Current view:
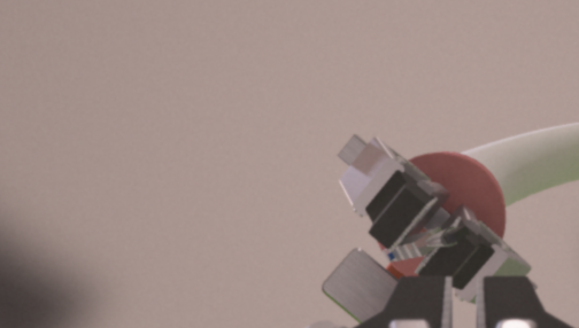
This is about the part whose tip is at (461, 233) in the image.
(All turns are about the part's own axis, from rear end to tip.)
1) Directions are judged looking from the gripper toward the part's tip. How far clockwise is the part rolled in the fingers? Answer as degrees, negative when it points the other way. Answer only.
-18
